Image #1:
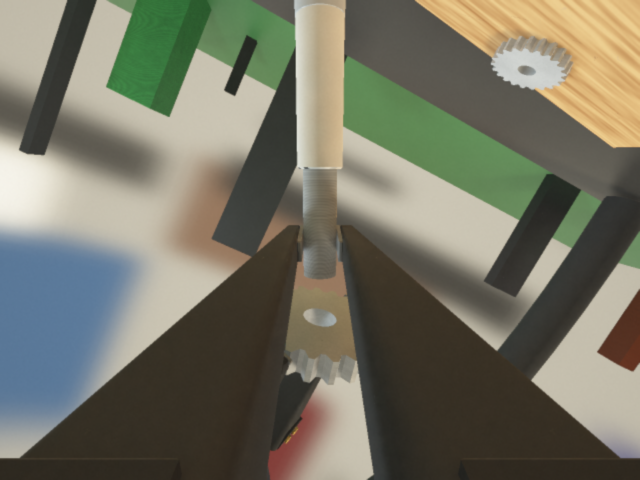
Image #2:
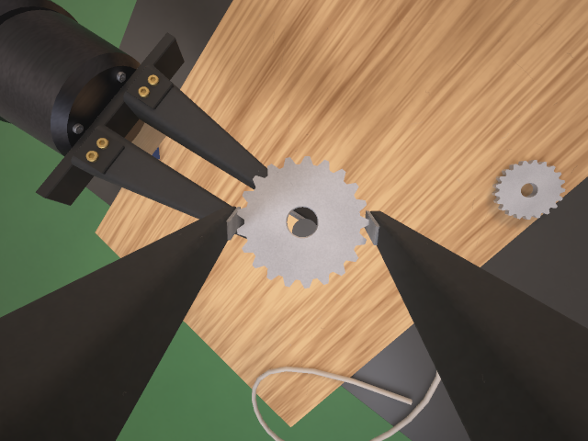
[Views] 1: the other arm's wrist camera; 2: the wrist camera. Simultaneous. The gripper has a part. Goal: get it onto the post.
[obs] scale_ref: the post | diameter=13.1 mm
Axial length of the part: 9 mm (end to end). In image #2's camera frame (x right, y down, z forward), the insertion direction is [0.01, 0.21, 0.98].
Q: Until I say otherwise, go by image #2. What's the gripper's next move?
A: Swing the part's tail end 12° toward the top of the picture, pivoting on its leading end. Move the part 1.7 mm to the right and 1.0 mm toward the bottom of the picture. Then guide it straight on.
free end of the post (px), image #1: [319, 274]
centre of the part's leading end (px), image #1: [319, 317]
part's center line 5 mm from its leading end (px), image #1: [317, 327]
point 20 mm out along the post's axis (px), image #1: [319, 320]
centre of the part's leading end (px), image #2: [302, 222]
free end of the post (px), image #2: [305, 231]
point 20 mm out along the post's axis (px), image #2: [306, 223]
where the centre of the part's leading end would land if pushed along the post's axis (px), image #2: [301, 229]
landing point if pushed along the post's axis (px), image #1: [319, 275]
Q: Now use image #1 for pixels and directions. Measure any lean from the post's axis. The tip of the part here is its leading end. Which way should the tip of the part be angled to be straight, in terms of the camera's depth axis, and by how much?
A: Away from the camera, 5°
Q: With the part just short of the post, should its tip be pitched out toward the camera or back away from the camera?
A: Back away from the camera
